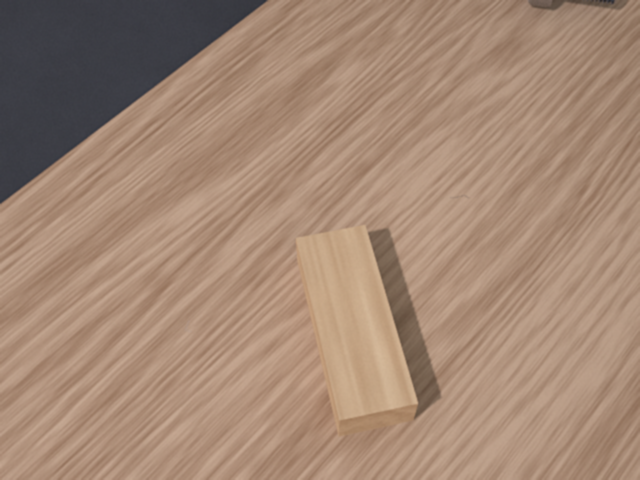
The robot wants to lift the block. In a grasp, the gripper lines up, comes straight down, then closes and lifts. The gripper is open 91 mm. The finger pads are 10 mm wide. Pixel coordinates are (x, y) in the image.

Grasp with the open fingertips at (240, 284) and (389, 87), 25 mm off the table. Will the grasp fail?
Yes.
